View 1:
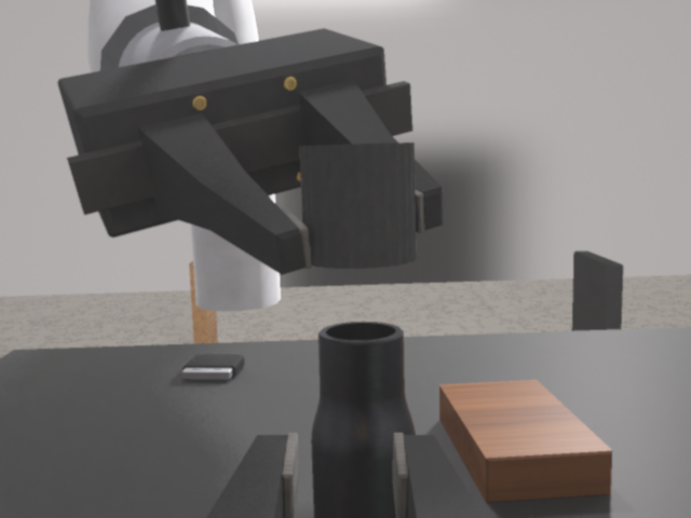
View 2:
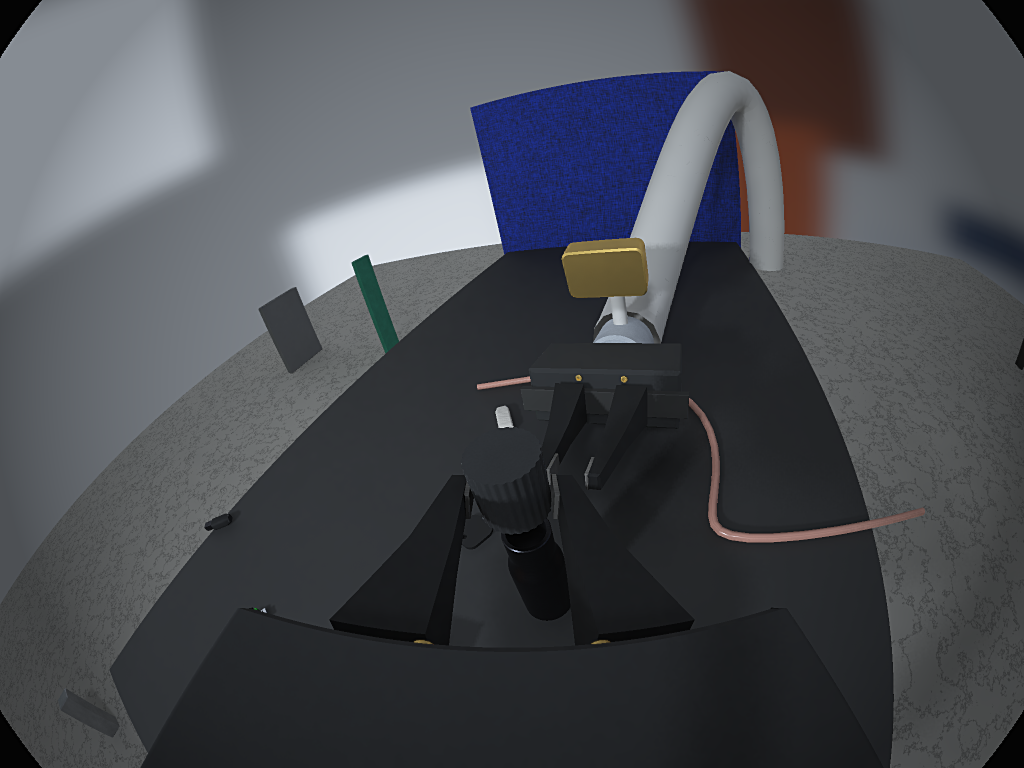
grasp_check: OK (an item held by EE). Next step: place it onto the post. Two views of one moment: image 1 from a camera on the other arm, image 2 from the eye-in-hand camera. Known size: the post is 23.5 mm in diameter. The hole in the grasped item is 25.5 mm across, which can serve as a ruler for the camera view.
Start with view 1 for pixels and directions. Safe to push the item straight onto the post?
Yes. It's lined up and straight, so push it straight on.
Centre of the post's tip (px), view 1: [360, 331]
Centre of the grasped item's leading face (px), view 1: [360, 259]
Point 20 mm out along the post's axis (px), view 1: [359, 259]
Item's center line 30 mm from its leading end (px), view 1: [356, 147]
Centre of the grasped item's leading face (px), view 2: [516, 504]
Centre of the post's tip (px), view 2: [525, 530]
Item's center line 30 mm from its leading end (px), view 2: [500, 455]
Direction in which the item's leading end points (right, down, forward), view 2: [0.20, 0.82, 0.54]
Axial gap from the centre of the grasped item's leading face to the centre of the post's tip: 19.8 mm
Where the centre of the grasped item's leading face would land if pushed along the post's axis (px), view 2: [525, 530]
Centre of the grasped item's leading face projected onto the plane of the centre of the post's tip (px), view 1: [361, 331]
